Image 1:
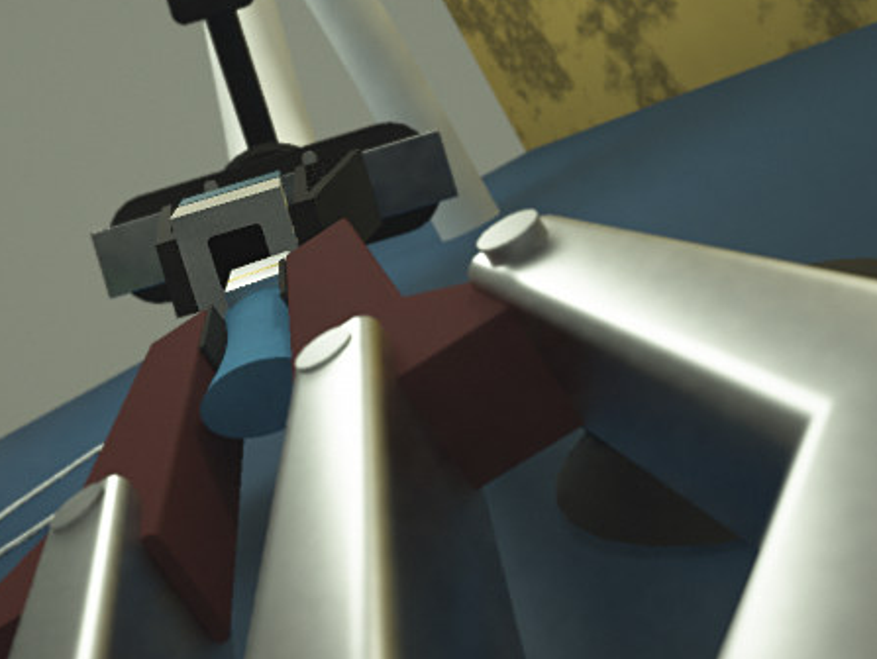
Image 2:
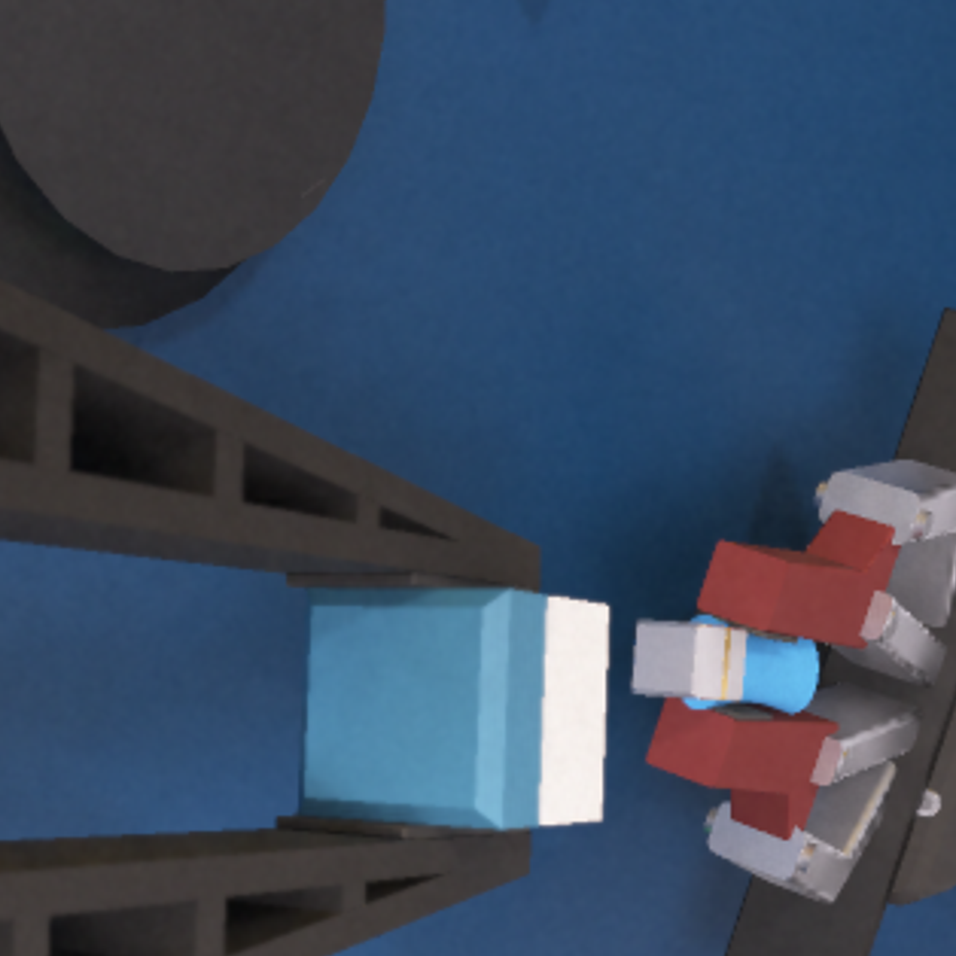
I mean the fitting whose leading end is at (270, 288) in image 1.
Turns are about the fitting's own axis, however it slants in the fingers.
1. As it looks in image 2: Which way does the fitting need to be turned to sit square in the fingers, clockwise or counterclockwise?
clockwise
